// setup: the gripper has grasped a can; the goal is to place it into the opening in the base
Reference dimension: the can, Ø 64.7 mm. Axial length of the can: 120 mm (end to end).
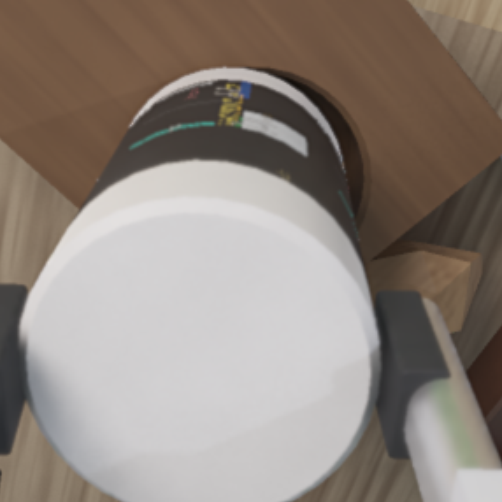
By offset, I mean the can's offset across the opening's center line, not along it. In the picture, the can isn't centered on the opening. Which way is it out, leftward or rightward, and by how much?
Leftward, 6.0 mm
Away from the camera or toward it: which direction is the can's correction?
Away from the camera.
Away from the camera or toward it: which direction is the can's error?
Toward the camera.
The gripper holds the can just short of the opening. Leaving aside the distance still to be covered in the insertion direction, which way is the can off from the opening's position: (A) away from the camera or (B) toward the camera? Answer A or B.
B
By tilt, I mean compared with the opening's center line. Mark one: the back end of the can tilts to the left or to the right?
left
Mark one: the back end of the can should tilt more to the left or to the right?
right
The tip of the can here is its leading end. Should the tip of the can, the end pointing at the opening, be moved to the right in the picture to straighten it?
No
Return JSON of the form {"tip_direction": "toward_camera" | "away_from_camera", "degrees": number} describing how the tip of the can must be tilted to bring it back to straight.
{"tip_direction": "toward_camera", "degrees": 6.0}
